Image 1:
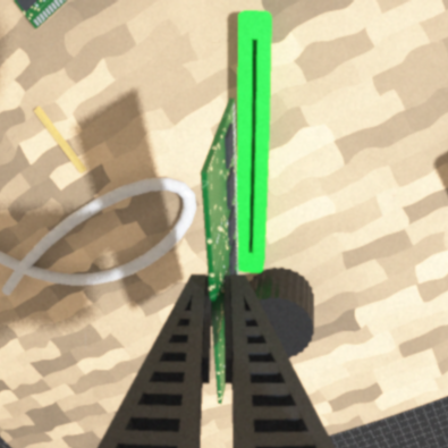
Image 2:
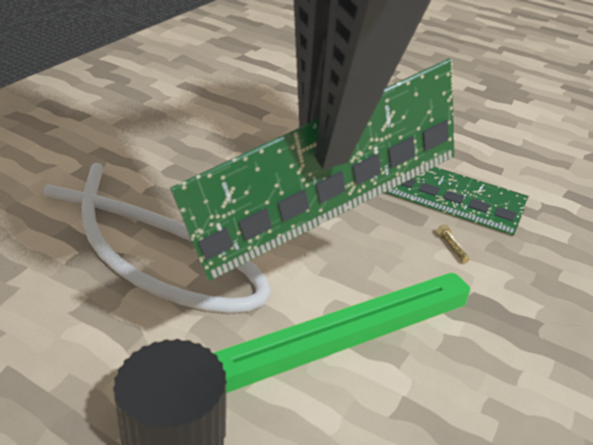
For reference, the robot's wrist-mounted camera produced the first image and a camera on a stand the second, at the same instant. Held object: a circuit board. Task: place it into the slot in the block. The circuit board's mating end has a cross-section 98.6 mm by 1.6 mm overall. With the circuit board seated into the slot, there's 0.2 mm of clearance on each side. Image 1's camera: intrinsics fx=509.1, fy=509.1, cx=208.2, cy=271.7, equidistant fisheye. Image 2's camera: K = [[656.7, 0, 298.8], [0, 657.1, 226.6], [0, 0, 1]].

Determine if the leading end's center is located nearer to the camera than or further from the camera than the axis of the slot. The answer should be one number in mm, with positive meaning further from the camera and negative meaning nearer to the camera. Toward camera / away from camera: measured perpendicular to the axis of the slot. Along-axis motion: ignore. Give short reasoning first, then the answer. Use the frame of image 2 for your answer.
Image 2: leading end at (336, 215), slot at (345, 321)
Image 1: leading end at (235, 229), slot at (252, 152)
Let g be the gap along the axis, d the offset away from image 2's camera, and s the offset to the right in image 2
s ≈ -9.2 mm
In image 2 it looks 35.3 mm out along the axis: 0.71 g + 0.71 d + 0.02 s = 35.3
In image 1 it looks 3.5 mm across the axis (right is positive): -0.95 d + 0.32 s = 3.5
Solving: g = 56.8 mm, d = -6.8 mm
Answer: -6.8
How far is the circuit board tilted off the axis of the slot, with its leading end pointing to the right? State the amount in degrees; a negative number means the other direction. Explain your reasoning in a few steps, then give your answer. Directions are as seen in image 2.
Leading end at (336, 215)
30 mm back along its center line: (323, 145)
If it were straight, that would be at (347, 139)
The difference has a component of 22.3 px to the left
At about 3.17 px/mm, that's 22.3 / 3.17 = 7.0 mm
Its rear end leans asin(7.0 / 30) = 13° that way, so its leading end points to the right
Answer: +13
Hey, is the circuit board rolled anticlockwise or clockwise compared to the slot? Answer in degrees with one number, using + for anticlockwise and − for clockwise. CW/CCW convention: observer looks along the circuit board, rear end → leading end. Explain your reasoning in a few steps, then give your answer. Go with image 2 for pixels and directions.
Across its leading end, its midline runs from (215, 276) to (447, 159)
Matched to the slot, that would run from (215, 277) to (446, 158)
So it's rolled about 1° clockwise
Answer: -1
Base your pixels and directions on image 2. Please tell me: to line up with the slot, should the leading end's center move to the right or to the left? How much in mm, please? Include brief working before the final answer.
Leading end at (336, 215), slot at (345, 321)
Gap along the axis ≈ 57.0 mm
Pushed straight in, it lands at (320, 329)
Its miss has a component of 23.1 px to the left
Scale that way ≈ 2.5 px/mm
Offset = 23.1 / 2.5 = 9.2 mm
Answer: right, 9.2 mm
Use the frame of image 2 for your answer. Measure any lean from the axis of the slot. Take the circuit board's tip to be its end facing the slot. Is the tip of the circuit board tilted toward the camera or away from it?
away
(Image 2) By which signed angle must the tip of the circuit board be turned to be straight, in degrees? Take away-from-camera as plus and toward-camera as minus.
-8°
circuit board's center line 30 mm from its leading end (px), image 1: (219, 292)
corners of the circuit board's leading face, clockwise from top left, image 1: (229, 105), (235, 105), (239, 317), (235, 317)
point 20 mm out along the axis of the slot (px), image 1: (247, 165)
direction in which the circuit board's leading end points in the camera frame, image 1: [0.20, -0.70, 0.69]
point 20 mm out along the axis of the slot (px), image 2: (351, 285)
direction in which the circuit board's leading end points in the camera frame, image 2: [0.18, 0.71, 0.68]
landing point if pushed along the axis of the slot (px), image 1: (252, 177)
